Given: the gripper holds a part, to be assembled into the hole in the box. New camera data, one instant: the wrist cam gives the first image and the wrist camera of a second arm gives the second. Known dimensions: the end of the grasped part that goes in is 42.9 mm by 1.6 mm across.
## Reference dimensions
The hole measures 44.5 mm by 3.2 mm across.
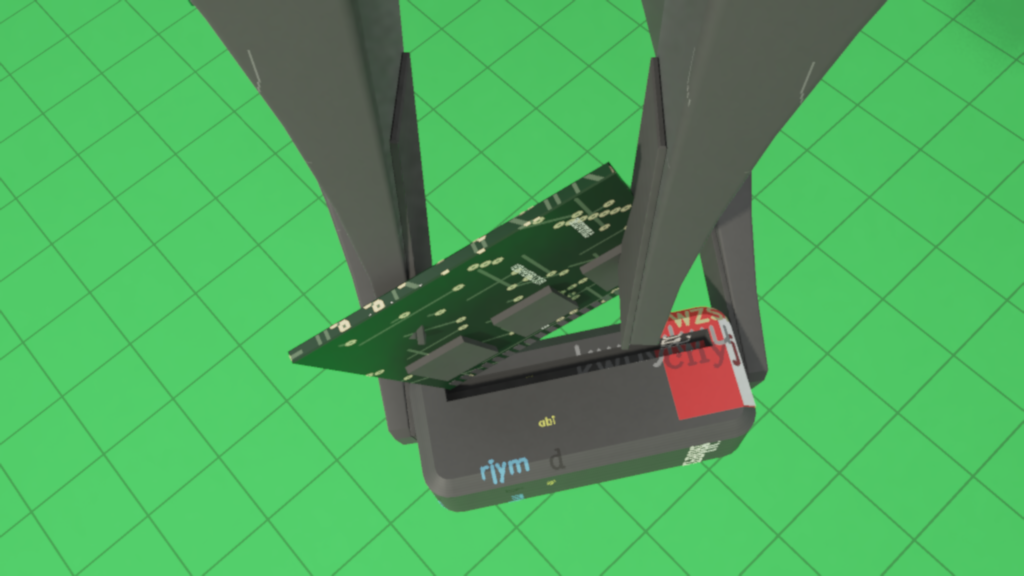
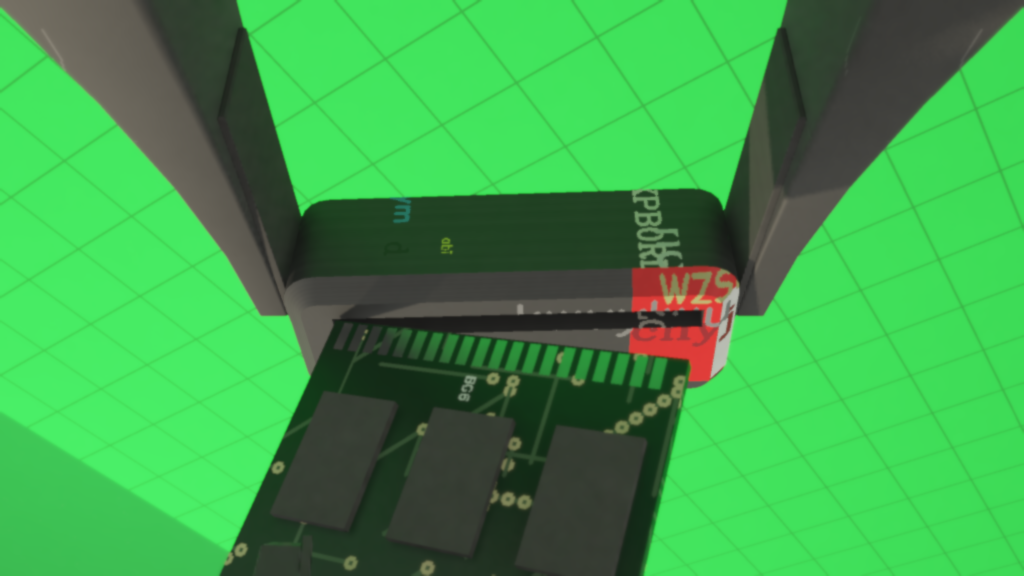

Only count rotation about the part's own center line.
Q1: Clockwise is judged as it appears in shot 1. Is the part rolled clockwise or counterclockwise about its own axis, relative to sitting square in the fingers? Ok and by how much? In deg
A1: Counterclockwise, 28°

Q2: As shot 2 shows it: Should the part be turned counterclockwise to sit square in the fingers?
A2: No

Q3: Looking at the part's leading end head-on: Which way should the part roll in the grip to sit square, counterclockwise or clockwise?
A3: Counterclockwise

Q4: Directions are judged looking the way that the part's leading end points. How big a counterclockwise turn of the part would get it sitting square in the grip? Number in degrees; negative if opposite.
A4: -28
